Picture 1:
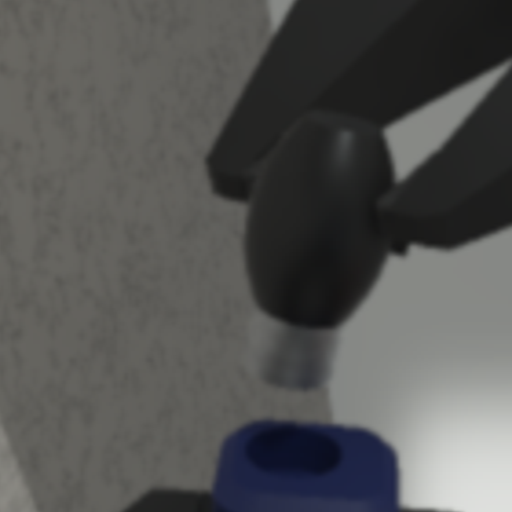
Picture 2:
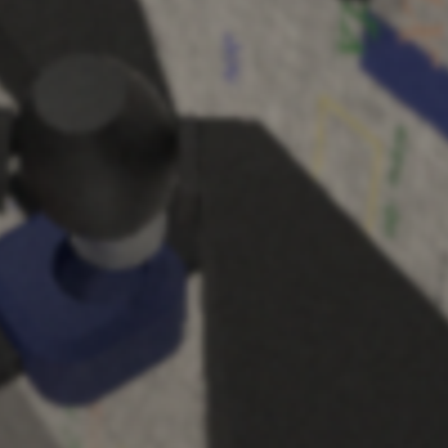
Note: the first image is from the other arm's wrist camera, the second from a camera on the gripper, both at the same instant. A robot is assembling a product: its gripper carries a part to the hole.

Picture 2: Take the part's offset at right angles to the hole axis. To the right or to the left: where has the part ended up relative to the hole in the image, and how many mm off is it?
To the right, 3 mm

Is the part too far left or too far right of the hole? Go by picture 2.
right

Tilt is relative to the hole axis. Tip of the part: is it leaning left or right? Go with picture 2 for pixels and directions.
Right.

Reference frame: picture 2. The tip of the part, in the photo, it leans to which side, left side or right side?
right

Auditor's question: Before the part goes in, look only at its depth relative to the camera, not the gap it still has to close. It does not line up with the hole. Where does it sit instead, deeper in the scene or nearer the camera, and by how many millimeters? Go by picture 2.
Nearer the camera, 1 mm

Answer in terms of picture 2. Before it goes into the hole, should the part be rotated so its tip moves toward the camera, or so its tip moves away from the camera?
It should be rotated so its tip moves toward the camera.

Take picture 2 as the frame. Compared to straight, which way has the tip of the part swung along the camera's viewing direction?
Away from the camera

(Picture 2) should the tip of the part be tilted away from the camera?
no
